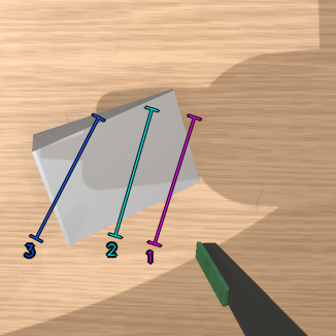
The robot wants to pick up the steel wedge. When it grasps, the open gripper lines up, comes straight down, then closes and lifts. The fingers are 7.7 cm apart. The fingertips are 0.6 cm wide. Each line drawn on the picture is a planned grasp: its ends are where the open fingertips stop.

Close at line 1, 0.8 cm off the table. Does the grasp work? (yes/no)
no
